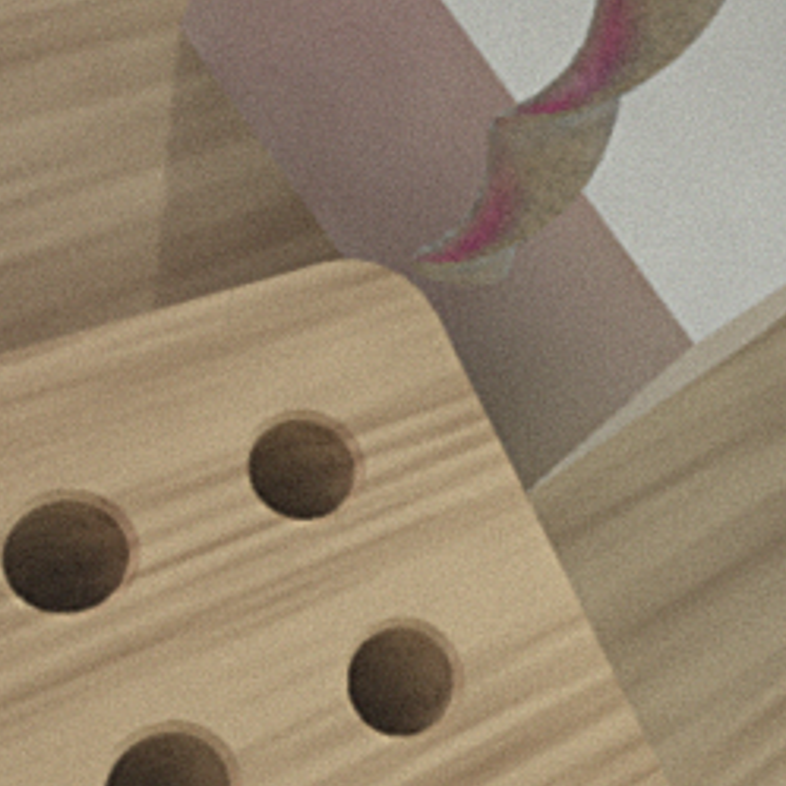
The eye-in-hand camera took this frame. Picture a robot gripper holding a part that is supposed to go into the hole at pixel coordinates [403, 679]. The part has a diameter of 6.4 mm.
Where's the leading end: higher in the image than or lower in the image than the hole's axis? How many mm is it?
higher, 17.0 mm
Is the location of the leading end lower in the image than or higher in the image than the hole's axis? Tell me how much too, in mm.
higher, 17.0 mm
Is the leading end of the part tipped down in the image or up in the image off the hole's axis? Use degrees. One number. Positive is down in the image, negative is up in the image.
2
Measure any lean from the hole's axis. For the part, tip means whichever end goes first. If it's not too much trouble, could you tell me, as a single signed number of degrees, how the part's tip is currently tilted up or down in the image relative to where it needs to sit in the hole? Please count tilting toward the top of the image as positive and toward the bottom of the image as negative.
-2°
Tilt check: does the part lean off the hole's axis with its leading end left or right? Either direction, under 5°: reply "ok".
ok
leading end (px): [459, 265]
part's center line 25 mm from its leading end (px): [627, 28]
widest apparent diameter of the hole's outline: 111 px
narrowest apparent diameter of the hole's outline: 107 px
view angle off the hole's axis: 23°
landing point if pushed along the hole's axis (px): [325, 429]
